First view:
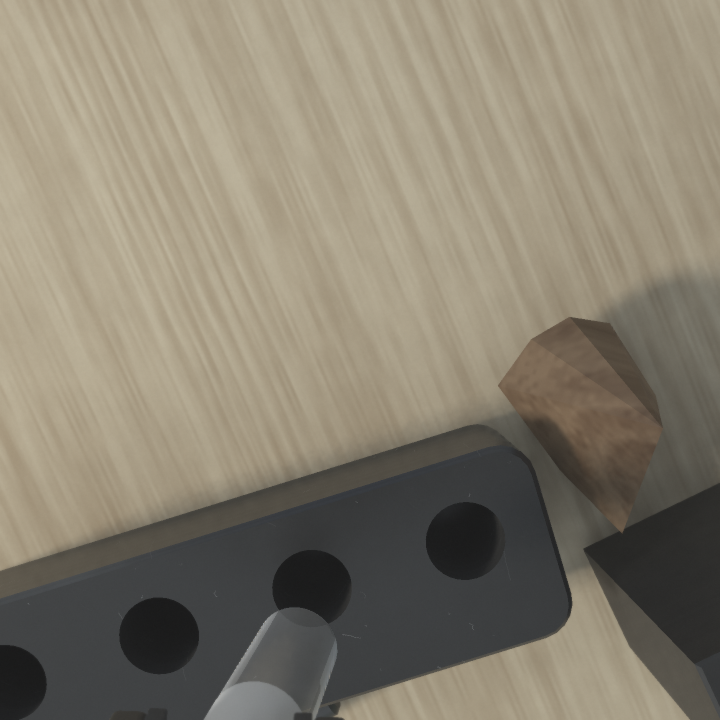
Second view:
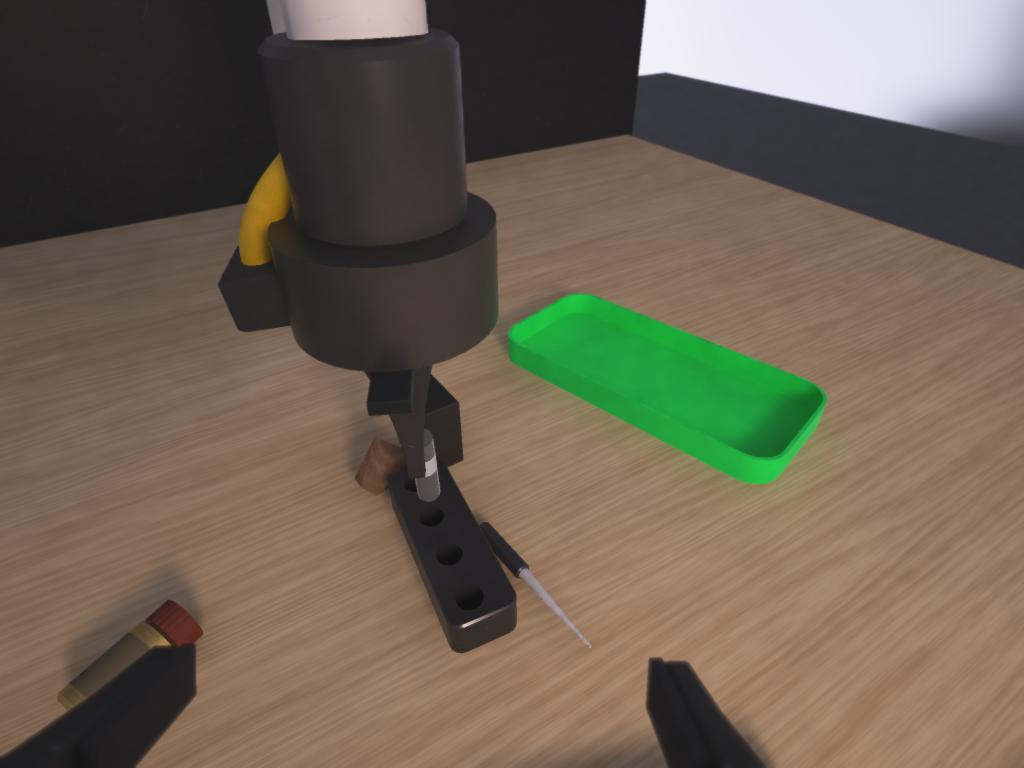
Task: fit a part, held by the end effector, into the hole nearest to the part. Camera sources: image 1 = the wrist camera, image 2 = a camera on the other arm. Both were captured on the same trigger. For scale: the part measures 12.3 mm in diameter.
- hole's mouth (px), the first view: [312, 588]
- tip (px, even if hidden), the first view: [298, 644]
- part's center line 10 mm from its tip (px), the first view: [283, 675]
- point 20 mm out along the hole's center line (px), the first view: [308, 638]
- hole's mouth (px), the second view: [431, 516]
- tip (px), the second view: [429, 493]
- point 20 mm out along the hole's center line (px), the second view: [428, 492]
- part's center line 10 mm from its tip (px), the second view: [427, 482]
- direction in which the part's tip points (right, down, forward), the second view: [-0.01, 0.70, 0.72]
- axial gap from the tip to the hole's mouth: 20.8 mm
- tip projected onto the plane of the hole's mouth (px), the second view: [432, 518]
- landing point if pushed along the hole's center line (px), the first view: [303, 591]

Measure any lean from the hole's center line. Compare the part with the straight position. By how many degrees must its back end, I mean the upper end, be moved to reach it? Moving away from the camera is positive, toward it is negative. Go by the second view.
+9°

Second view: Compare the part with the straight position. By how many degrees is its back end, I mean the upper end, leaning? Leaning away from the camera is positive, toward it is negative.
-9°

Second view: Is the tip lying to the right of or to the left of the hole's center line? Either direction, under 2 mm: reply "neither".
neither

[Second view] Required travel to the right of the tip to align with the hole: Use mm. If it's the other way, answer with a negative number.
-0.4

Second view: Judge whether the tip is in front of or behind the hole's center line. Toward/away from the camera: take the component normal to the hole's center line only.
in front

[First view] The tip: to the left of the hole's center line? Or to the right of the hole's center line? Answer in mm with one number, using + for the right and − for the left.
-1.4

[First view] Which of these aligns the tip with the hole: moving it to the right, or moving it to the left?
right
